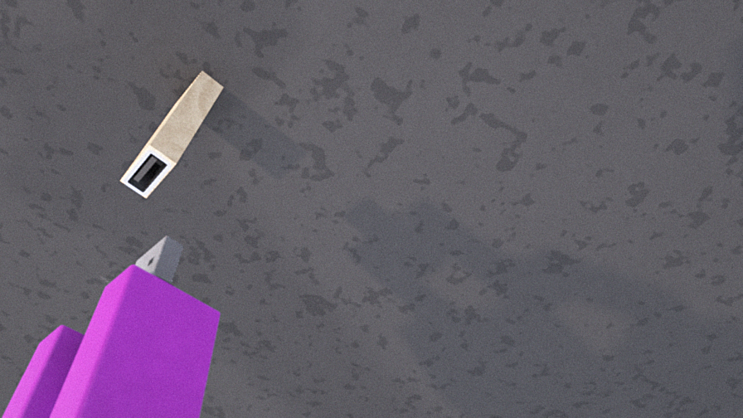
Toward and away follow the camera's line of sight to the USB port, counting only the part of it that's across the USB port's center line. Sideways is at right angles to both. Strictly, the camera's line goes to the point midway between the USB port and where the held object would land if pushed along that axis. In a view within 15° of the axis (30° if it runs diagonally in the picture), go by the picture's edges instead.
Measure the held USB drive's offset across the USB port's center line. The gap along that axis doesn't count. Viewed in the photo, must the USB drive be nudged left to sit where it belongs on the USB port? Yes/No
Yes
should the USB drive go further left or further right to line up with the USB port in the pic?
further left
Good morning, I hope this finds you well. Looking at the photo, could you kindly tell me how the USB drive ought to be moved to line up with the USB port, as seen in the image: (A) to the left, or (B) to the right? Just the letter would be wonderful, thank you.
A
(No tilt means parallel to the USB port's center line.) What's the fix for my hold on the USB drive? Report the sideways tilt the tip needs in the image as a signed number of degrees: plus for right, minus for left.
7°
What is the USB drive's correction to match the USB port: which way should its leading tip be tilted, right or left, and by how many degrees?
Right, 7 degrees
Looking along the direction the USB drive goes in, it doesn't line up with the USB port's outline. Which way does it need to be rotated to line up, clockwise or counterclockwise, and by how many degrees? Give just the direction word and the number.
counterclockwise 4
